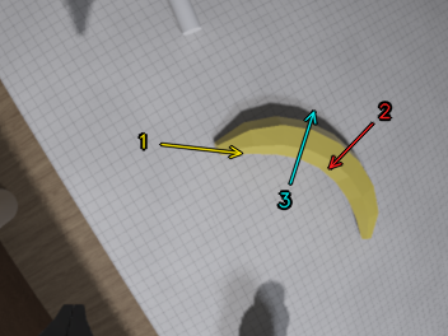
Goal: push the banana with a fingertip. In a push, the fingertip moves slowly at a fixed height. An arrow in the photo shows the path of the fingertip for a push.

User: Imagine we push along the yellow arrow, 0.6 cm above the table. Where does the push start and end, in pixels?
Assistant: From (161, 144) to (240, 153)

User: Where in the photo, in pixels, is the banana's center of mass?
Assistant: (321, 162)

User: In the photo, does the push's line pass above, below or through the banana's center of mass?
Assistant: Through it

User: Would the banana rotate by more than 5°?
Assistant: No
